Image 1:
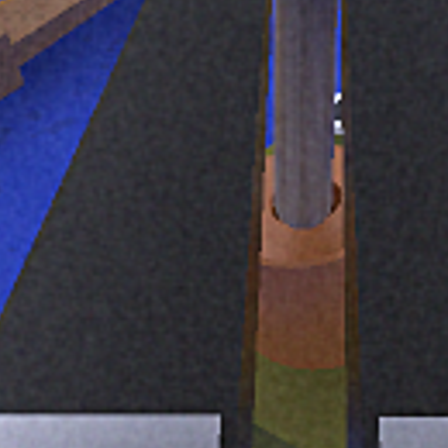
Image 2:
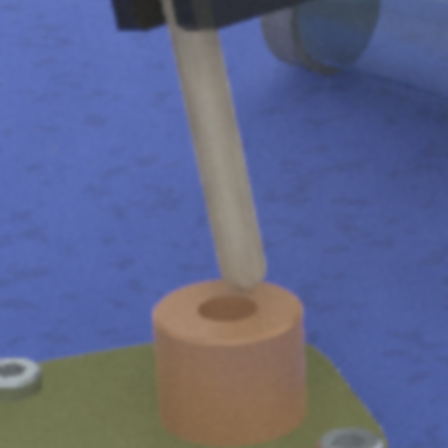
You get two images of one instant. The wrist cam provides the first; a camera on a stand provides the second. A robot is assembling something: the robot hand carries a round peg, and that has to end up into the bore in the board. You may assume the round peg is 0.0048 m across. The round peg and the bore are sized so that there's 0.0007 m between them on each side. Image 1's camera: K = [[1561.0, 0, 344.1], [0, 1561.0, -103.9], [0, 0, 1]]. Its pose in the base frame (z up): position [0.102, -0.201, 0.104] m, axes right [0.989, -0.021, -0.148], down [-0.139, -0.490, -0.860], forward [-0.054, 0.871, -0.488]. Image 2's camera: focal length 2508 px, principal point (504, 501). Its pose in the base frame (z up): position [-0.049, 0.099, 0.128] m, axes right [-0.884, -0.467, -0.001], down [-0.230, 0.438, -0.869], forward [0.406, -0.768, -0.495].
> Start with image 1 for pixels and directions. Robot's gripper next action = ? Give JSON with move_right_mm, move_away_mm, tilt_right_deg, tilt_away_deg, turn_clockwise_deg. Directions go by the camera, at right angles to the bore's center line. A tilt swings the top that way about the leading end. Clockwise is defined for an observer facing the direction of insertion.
{"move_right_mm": 0.6, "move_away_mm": 3.7, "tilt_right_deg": -10, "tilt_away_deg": 1, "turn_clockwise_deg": 0}
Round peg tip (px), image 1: (302, 222)
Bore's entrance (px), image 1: (305, 200)
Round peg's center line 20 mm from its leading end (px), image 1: (305, 23)
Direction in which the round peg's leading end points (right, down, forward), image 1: [-0.02, 0.87, 0.49]
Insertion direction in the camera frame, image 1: [0.15, 0.86, 0.49]
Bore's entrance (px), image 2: (227, 308)
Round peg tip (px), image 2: (247, 288)
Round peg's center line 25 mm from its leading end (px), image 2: (199, 58)
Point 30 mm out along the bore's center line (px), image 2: (210, 32)
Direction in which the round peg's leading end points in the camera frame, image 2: [0.15, 0.90, 0.42]
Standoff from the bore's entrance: 0.8 mm
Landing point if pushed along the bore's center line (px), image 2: (247, 295)
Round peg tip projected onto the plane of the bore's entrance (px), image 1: (304, 229)
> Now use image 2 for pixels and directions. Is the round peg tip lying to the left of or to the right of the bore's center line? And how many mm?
Right, 2.2 mm
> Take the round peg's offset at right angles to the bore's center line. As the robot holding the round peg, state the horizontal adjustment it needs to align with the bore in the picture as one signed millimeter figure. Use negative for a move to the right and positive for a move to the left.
+2.2 mm
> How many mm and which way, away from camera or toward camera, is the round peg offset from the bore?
3.0 mm away from the camera.
